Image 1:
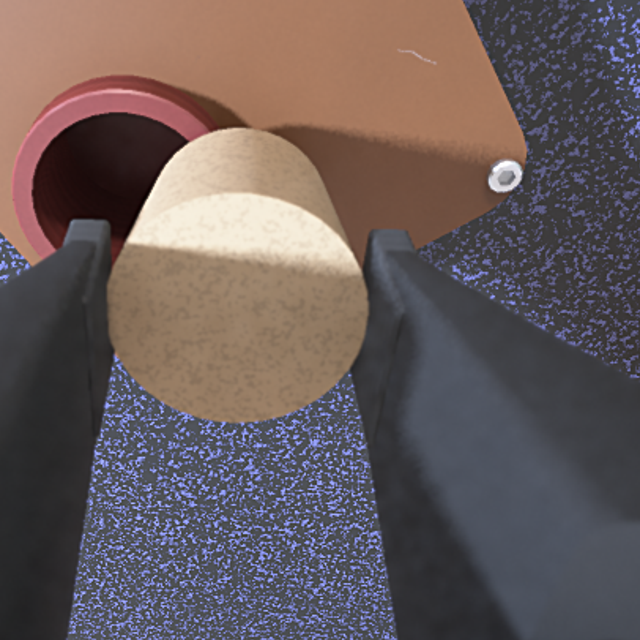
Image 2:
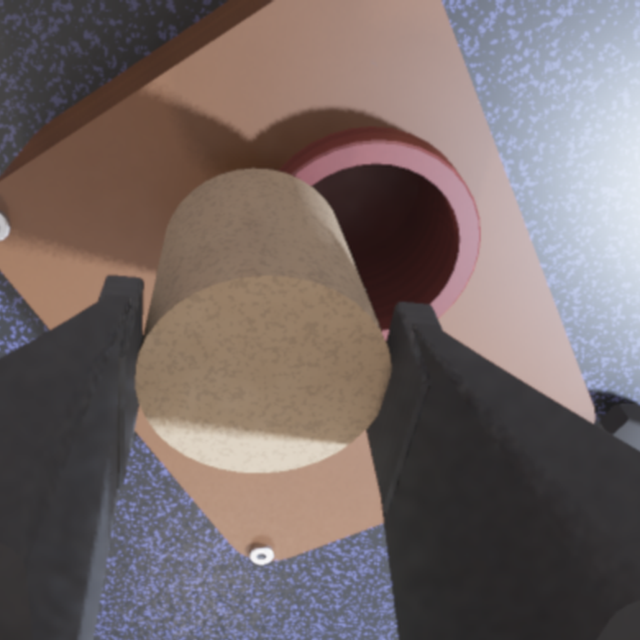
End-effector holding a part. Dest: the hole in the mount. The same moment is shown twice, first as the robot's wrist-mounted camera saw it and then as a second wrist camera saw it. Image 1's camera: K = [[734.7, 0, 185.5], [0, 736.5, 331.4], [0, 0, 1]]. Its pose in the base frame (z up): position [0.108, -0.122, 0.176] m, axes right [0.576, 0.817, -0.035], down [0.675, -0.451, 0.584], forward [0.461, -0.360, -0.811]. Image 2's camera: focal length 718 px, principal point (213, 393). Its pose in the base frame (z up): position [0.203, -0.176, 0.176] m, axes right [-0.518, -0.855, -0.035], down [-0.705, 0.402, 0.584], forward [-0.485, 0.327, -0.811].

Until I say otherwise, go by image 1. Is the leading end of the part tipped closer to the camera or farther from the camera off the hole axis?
farther

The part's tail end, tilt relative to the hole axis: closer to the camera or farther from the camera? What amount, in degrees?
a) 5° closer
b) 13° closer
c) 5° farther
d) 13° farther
a

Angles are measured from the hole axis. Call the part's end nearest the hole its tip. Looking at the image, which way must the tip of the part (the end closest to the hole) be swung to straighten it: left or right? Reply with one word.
left

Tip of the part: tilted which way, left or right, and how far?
3° to the right
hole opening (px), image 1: (123, 203)
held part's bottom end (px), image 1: (238, 216)
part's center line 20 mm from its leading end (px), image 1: (236, 268)
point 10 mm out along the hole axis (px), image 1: (117, 230)
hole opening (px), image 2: (365, 255)
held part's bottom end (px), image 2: (252, 253)
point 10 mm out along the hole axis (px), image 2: (373, 281)
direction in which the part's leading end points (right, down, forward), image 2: [0.00, -0.65, 0.76]
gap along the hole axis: 4 mm
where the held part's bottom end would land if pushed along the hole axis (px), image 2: (251, 244)
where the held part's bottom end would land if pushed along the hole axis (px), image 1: (238, 206)
